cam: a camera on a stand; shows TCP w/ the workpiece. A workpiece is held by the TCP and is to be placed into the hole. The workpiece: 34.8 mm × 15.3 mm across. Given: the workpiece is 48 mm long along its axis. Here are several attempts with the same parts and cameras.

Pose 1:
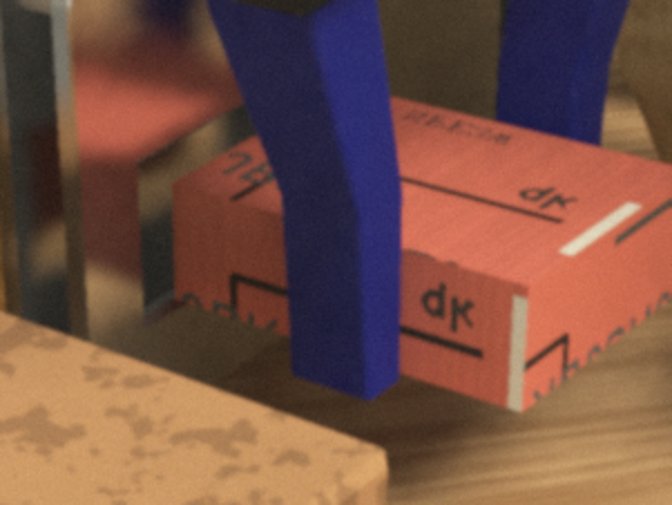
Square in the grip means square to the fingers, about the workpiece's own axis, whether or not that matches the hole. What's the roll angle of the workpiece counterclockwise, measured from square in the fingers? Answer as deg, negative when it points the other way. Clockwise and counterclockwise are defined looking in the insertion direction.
0
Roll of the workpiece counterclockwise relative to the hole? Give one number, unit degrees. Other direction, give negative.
0
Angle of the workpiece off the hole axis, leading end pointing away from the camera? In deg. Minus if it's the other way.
0
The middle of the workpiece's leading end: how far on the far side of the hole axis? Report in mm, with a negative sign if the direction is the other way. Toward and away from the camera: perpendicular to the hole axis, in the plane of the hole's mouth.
0
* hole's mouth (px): [246, 185]
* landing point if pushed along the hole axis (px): [246, 185]
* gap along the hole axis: 2 mm

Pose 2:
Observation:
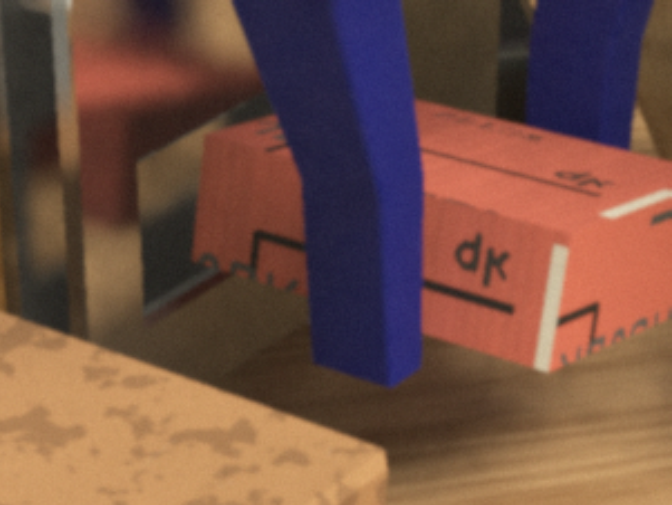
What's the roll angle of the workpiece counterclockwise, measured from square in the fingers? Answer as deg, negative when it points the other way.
-11
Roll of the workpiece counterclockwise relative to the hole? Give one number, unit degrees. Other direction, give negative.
-11
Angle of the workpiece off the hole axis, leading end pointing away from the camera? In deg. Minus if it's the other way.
0
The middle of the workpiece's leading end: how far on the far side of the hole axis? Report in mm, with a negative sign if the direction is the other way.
-1
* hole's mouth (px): [246, 185]
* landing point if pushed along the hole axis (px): [247, 161]
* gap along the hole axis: 6 mm

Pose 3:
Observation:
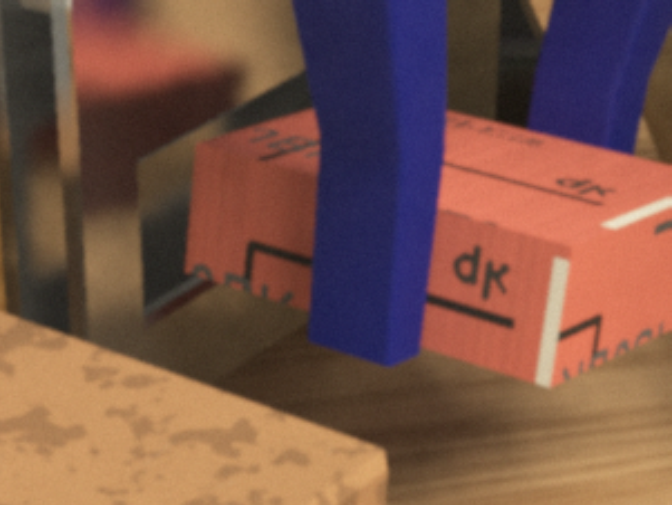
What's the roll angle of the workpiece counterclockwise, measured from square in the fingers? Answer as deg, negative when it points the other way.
0
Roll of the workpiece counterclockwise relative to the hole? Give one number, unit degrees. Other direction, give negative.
-10
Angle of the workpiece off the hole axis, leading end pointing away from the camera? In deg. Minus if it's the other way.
0
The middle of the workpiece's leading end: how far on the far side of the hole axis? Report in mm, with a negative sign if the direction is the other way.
-7
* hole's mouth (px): [246, 185]
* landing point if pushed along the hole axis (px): [218, 162]
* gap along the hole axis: 9 mm

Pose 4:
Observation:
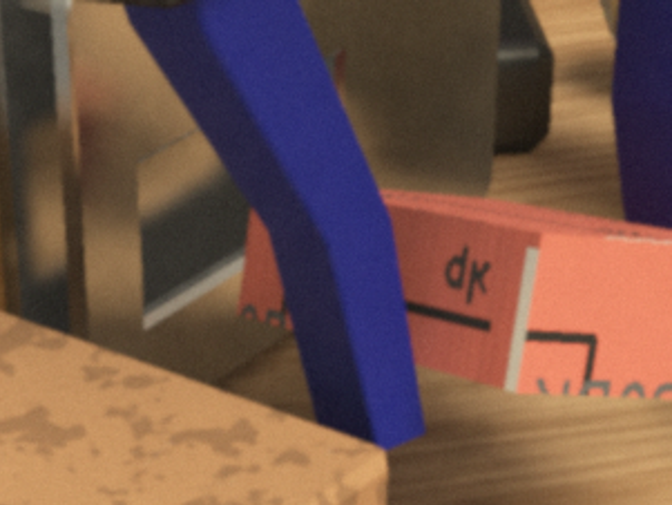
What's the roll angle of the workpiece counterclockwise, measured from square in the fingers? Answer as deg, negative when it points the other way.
-21
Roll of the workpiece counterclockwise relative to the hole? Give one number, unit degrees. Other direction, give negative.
-21
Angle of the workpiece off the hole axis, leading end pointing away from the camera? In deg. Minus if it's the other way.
22
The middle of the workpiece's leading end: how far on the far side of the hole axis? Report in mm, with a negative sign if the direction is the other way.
-7
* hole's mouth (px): [246, 185]
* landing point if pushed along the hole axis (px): [206, 207]
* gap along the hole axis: 24 mm

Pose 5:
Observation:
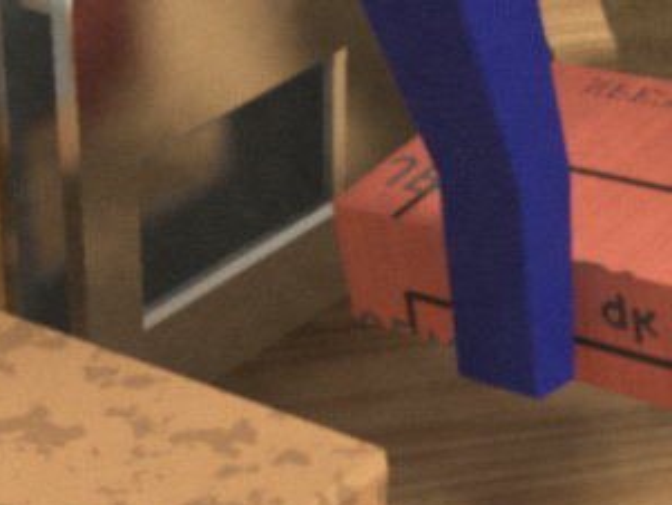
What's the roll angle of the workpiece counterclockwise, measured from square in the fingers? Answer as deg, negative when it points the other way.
10
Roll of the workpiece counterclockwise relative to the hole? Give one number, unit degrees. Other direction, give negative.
10
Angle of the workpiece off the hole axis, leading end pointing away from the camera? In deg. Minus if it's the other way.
7
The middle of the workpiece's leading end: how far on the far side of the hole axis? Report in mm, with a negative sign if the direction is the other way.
-3
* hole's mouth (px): [246, 185]
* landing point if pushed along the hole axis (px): [248, 134]
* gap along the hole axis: 28 mm

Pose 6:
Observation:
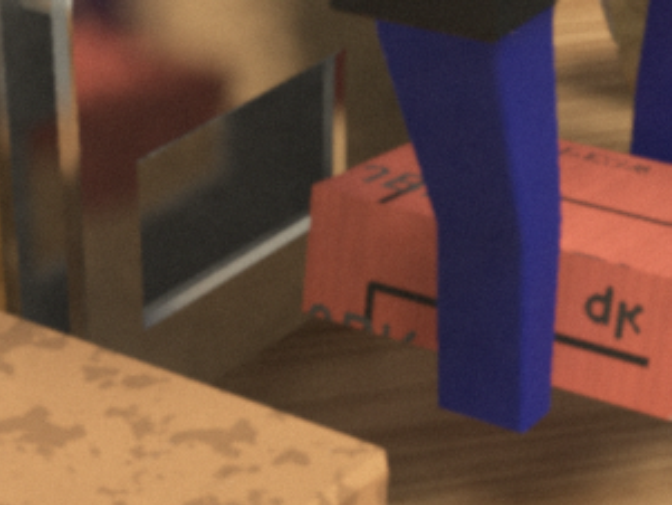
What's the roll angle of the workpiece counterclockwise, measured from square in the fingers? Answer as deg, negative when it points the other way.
-8
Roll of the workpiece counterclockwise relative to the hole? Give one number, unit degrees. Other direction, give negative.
-8
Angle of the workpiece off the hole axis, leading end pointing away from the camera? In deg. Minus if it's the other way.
-2
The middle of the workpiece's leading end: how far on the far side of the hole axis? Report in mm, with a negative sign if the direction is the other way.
3
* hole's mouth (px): [246, 185]
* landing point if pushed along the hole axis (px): [263, 177]
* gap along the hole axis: 18 mm

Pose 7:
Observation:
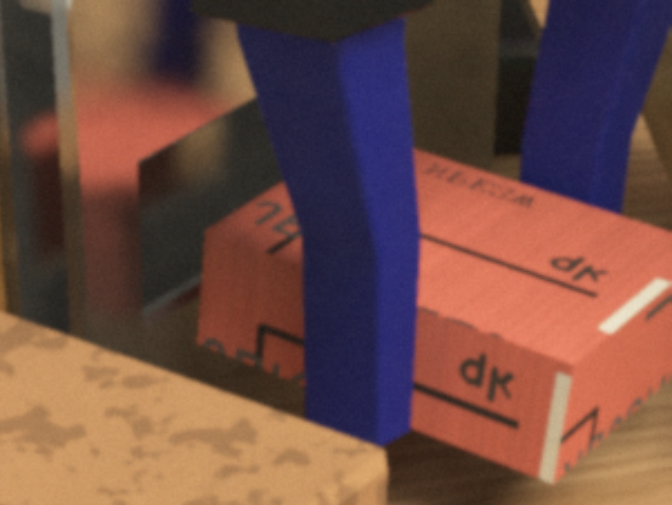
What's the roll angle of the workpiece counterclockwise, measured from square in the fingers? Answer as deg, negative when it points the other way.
4
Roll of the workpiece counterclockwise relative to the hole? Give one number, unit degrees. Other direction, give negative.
-1
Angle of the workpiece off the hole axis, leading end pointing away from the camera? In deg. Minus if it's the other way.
-5
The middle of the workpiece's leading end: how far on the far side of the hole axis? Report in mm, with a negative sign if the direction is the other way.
3
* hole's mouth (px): [246, 185]
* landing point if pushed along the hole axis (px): [249, 225]
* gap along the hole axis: 5 mm

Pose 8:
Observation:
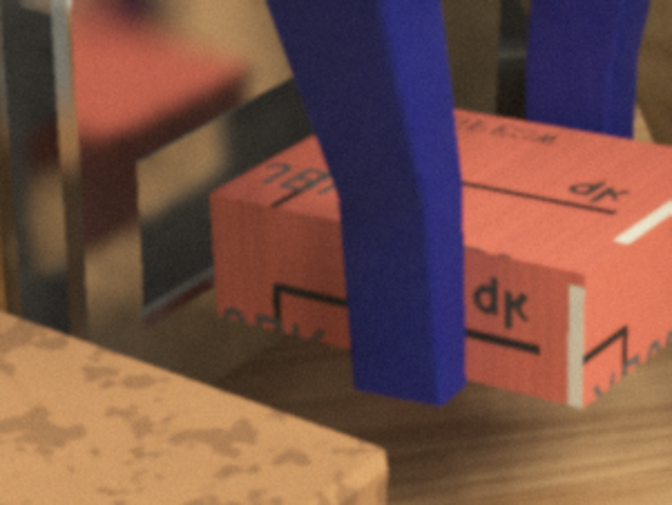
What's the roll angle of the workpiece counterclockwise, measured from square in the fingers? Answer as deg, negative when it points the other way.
1
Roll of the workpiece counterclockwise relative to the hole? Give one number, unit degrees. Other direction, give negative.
-1
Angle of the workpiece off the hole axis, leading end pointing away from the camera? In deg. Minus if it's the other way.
1
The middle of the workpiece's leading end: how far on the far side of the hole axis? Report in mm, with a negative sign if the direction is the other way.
-3
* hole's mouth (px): [246, 185]
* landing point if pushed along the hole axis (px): [231, 183]
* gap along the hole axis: 11 mm
